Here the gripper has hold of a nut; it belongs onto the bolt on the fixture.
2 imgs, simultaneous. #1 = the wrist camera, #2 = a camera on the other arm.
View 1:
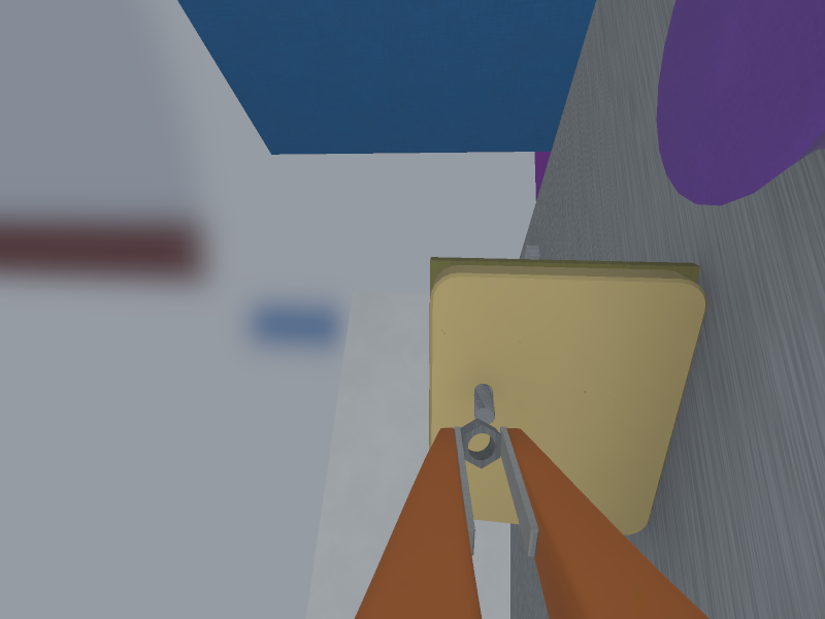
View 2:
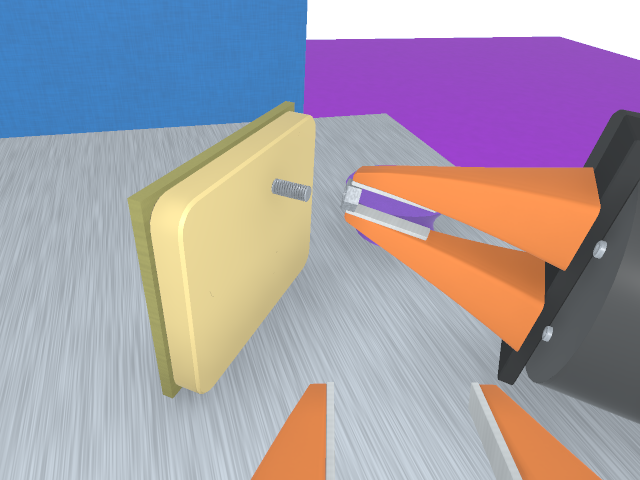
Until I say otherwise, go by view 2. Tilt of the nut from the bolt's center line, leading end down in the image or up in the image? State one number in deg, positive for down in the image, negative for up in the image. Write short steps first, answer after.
Leading end at (344, 193)
10 mm back along its center line: (371, 200)
If it were straight, that would be at (371, 199)
The difference has a component of 1.0 px down in the image
At about 2.87 px/mm, that's 1.0 / 2.87 = 0.3 mm
Its rear end leans asin(0.3 / 10) = 2° that way, so its leading end points up in the image
So: -2

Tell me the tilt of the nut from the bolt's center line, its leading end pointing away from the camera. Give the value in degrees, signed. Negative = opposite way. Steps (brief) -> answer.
If it were straight, the nut would be seen about 75° from end-on
It's seen about 95° from end-on
Its rear end leans 95 - 75 = 20° away from the camera, so its leading end points toward the camera
So: -20

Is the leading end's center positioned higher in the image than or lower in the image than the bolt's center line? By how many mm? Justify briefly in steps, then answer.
Leading end at (344, 193), bolt at (308, 194)
Gap along the axis ≈ 12.8 mm
Pushed straight on, it lands at (311, 185)
Its miss has a component of 9.2 px up in the image
Scale that way ≈ 2.79 px/mm
Offset = 9.2 / 2.79 = 3.3 mm
So: 3.3 mm higher
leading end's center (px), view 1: (476, 438)
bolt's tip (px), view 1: (484, 416)
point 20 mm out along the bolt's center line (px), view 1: (487, 466)
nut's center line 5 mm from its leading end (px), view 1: (481, 446)
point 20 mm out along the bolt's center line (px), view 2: (361, 207)
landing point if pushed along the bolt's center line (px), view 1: (476, 409)

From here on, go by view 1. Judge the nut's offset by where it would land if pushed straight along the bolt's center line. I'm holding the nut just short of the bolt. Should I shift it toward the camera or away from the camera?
I should shift it away from the camera.

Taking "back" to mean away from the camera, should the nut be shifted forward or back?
back
